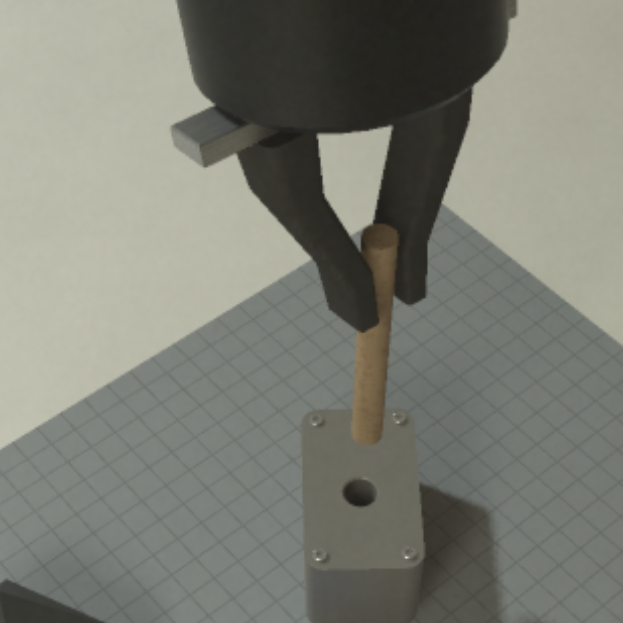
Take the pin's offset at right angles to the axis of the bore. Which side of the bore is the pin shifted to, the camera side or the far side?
The camera side, 1.7 mm.

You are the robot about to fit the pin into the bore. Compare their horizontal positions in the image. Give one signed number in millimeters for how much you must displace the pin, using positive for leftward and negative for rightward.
+1.4 mm

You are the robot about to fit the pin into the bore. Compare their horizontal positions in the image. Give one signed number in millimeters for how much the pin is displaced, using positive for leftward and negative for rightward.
-1.4 mm

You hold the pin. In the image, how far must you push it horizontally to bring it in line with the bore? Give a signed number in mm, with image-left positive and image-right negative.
+1.4 mm
